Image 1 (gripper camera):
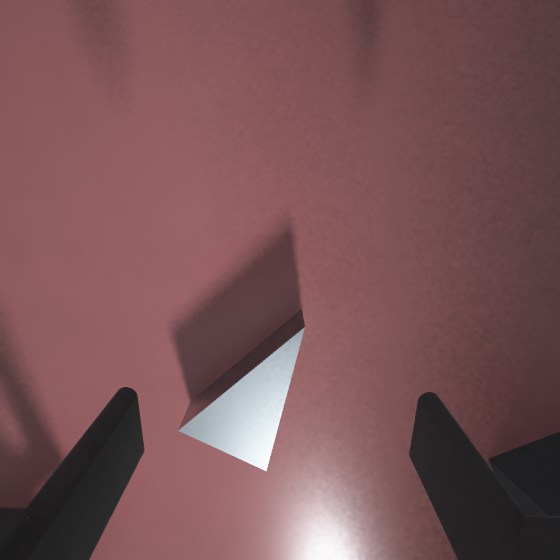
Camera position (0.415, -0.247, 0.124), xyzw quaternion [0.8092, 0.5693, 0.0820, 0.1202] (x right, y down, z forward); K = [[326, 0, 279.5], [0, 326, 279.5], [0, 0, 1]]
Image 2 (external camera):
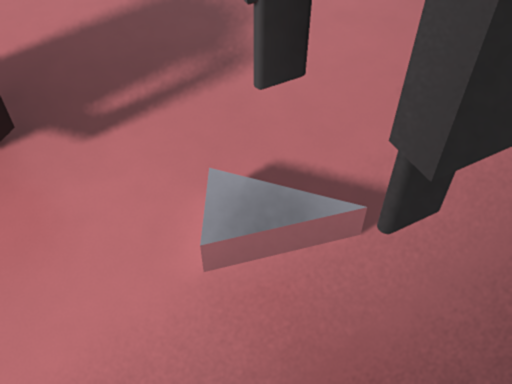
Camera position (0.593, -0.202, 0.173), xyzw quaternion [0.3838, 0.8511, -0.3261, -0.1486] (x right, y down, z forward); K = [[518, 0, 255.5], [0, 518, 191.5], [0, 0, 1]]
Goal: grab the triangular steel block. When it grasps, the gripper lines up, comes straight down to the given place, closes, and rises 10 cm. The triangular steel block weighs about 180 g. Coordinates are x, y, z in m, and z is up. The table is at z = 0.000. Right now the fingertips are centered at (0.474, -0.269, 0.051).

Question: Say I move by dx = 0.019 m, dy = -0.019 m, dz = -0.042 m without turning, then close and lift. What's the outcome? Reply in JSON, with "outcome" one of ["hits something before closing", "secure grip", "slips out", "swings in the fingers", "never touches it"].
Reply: {"outcome": "secure grip"}

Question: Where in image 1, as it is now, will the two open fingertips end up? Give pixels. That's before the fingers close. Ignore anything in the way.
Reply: (164, 398) and (340, 401)

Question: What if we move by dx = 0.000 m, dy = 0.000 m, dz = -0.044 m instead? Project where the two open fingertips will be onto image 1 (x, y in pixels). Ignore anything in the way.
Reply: (187, 343) and (369, 346)

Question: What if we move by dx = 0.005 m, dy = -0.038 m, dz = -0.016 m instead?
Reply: (67, 431) and (285, 434)

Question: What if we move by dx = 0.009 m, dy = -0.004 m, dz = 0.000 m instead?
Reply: (143, 450) and (403, 454)

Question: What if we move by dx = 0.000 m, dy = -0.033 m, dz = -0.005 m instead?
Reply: (50, 438) and (296, 442)
